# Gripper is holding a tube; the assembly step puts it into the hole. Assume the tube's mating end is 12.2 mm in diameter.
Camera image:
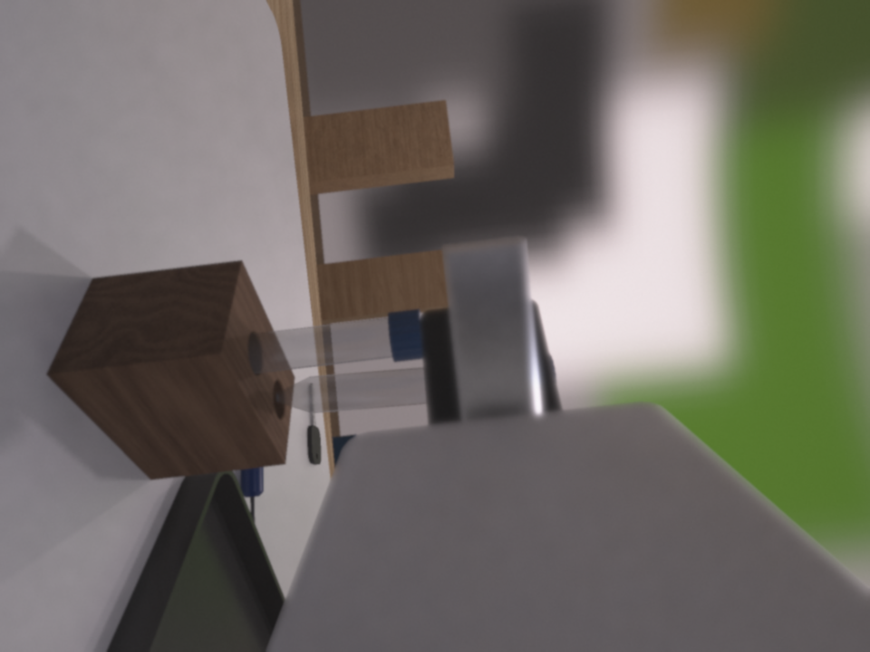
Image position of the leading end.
(277, 397)
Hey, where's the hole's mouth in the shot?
(279, 399)
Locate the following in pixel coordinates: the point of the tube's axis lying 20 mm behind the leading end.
(338, 392)
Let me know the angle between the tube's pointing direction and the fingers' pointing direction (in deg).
93
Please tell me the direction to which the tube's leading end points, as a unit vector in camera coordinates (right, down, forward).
[-1.00, 0.08, -0.04]
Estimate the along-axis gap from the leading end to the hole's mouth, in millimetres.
0
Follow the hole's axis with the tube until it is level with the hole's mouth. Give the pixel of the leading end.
(276, 397)
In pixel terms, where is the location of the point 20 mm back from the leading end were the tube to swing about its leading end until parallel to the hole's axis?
(337, 390)
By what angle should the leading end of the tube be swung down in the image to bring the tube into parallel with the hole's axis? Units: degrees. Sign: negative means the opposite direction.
2
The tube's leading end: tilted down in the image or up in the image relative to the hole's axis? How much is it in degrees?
2° up
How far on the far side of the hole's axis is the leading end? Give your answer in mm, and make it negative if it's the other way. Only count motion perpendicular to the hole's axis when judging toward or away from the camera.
-3
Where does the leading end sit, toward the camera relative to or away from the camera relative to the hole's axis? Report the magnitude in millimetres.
3 mm toward
